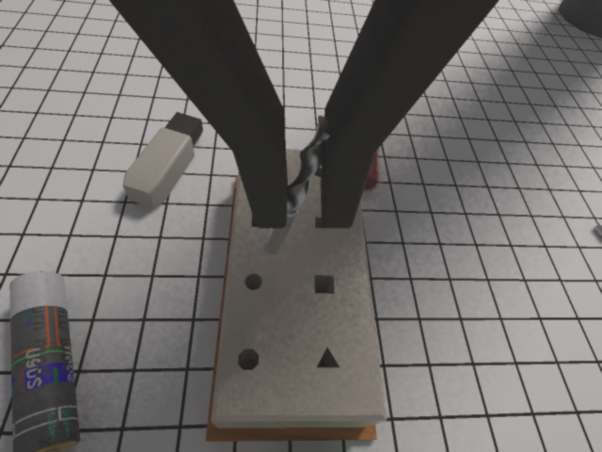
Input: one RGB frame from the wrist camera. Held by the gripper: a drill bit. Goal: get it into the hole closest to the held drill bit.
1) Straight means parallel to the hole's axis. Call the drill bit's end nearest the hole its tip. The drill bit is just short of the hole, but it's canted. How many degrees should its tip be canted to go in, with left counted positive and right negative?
-9°

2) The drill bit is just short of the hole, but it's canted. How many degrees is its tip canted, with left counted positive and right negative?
+9°

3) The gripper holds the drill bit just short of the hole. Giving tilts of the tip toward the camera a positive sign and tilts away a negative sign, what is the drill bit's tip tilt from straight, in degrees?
-3°

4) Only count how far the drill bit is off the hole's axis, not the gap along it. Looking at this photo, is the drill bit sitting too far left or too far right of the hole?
It's sitting too far right.

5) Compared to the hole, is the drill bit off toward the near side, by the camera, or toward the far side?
Toward the far side, 5.4 mm.
